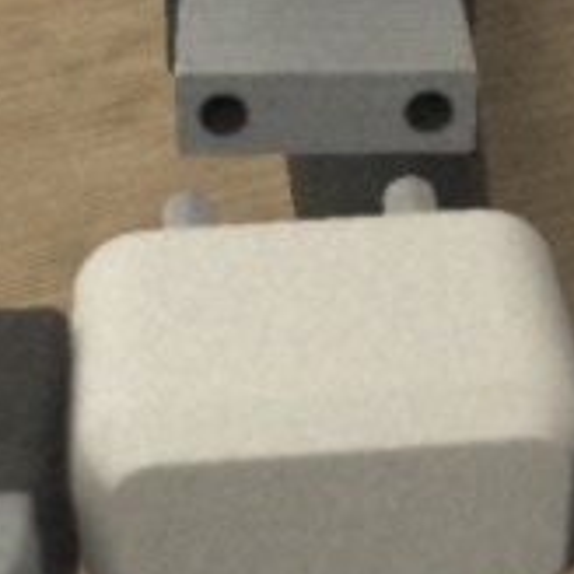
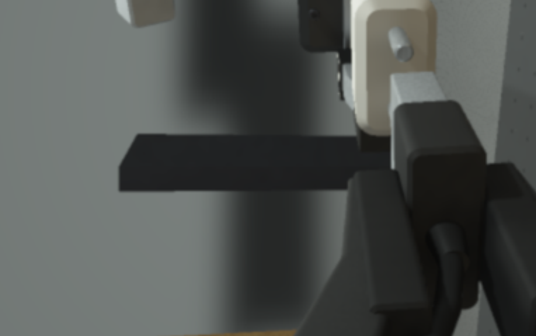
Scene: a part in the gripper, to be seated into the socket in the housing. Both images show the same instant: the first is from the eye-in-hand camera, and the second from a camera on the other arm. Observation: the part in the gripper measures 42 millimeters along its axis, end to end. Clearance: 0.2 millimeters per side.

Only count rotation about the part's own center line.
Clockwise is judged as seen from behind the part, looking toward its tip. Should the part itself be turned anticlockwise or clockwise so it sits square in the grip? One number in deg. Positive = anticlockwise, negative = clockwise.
0

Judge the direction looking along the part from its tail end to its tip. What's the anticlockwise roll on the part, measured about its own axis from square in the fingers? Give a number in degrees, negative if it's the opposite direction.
0
